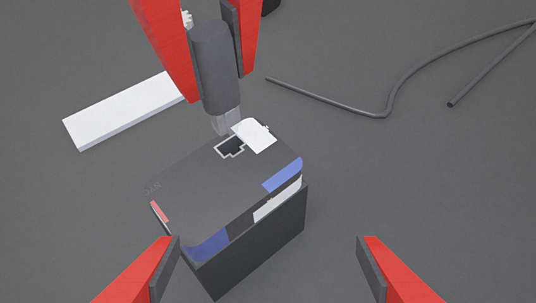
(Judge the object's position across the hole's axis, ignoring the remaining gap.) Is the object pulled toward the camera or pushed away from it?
pushed
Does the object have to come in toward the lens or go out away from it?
in
